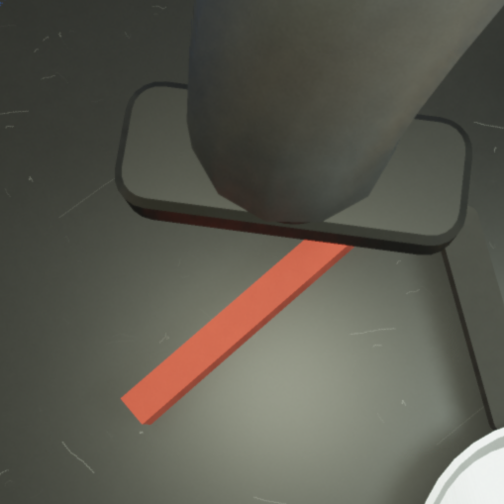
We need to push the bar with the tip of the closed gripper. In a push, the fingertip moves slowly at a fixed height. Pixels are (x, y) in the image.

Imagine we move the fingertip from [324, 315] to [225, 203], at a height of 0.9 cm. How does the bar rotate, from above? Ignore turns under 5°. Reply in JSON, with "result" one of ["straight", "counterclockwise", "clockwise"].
{"result": "counterclockwise"}
